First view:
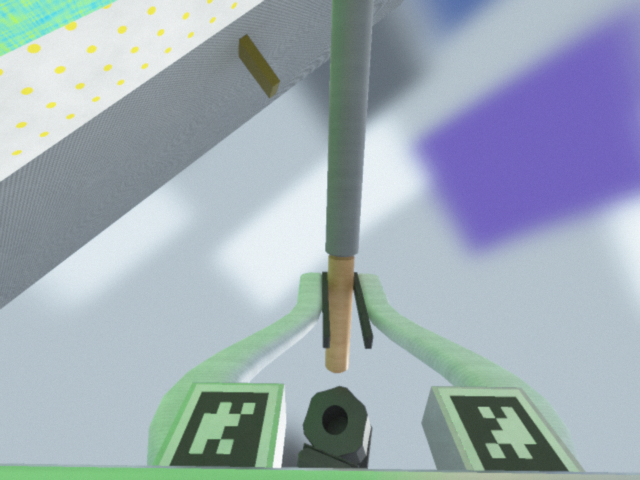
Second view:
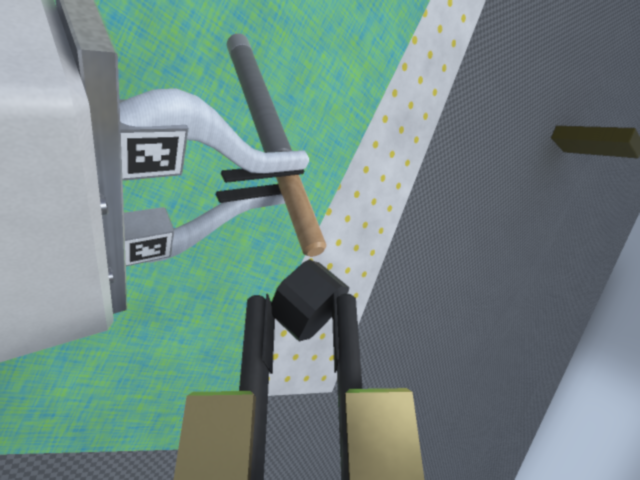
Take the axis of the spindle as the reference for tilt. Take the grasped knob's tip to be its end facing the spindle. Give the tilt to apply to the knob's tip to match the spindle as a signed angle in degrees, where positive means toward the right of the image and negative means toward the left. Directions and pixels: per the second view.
+28°
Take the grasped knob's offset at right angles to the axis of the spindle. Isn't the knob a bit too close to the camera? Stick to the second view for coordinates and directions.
Yes
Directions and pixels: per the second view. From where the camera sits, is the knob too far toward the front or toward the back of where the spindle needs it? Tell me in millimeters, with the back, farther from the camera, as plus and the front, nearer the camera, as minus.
-5 mm
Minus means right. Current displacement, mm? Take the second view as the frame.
11 mm
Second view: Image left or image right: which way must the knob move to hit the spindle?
Image right
